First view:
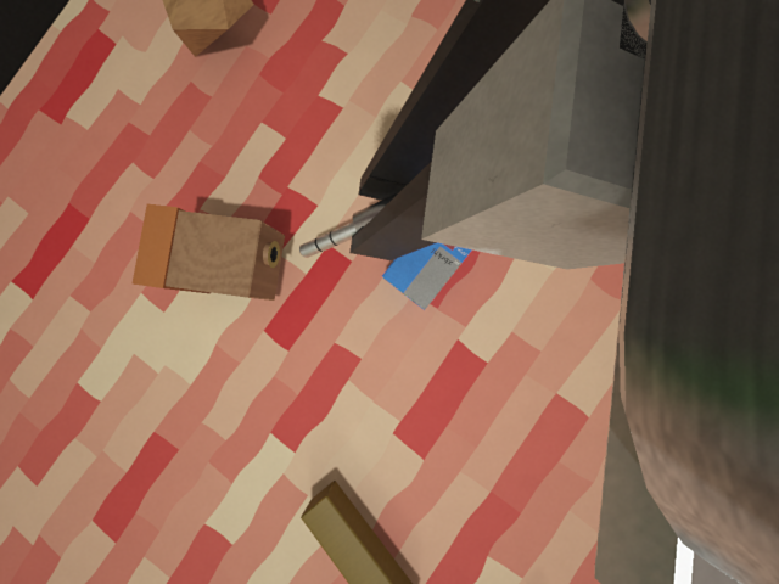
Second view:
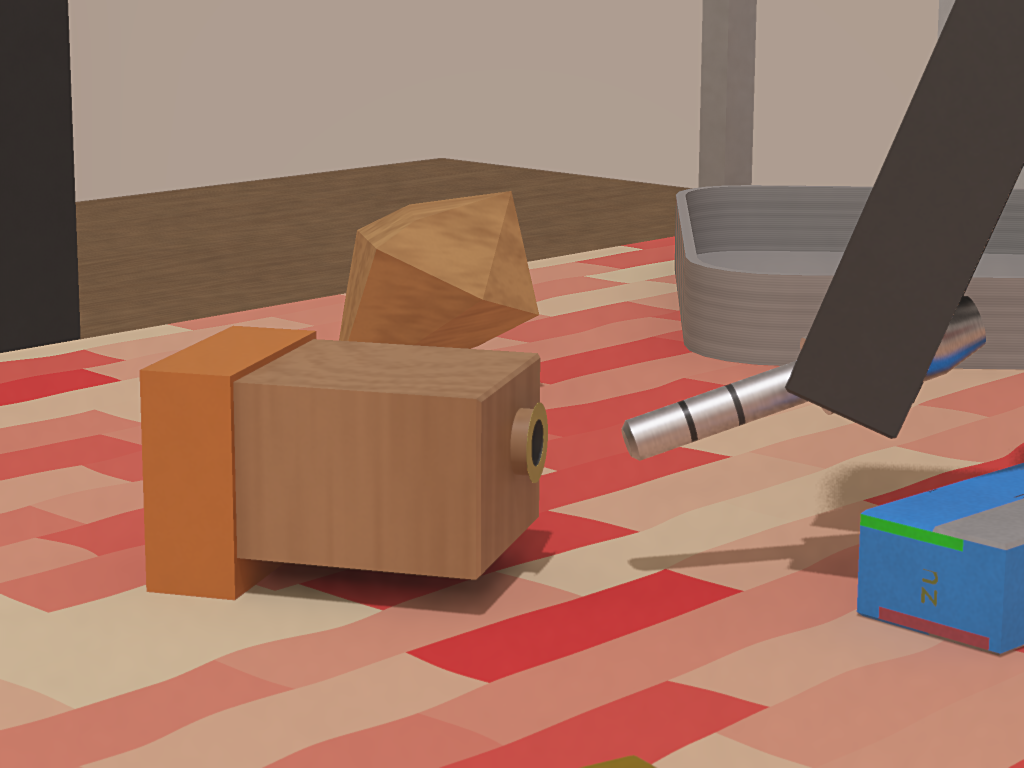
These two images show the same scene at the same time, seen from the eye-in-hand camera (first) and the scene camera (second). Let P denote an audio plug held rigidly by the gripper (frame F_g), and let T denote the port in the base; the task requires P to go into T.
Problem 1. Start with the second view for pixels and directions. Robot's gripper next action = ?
Swing the audio plug's tail end 23.3° down in the image and 19.8° closer to the camera, pivoting on its leading end. Shift the audio plug 1.0 mm down in the image and 2.5 mm closer to the camera. Then slide it straight in.
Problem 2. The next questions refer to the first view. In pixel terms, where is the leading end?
(302, 252)
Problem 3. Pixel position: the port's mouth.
(273, 254)
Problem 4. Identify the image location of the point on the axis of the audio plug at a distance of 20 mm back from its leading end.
(340, 235)
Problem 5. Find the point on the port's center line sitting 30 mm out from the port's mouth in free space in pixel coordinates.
(339, 262)
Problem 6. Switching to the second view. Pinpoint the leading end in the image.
(626, 442)
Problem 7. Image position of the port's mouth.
(537, 442)
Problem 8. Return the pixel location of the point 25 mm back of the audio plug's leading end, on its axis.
(784, 387)
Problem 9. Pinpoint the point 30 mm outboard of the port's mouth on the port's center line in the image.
(737, 457)
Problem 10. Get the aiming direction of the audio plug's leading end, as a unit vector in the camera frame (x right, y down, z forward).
[-0.94, 0.33, -0.08]
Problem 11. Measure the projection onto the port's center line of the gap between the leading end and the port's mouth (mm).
13.0
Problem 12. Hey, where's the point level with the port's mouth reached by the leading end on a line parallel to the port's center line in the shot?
(541, 436)
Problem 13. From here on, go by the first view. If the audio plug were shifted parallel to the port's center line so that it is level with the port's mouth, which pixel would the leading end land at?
(274, 248)
